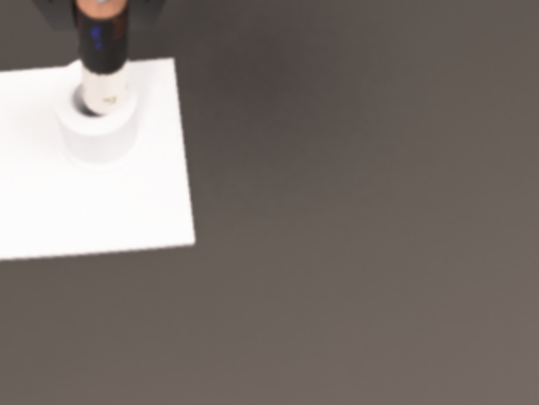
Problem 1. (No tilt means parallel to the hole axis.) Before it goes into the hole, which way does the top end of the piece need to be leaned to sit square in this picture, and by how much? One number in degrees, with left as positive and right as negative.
2.1°
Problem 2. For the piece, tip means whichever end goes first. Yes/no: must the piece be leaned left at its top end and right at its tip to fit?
yes
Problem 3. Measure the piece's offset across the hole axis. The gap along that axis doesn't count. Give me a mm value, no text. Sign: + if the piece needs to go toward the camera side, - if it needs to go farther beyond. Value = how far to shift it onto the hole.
-3.6
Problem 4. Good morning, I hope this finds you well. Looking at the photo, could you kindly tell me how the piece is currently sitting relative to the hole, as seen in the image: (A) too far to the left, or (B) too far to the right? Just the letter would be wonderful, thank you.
B
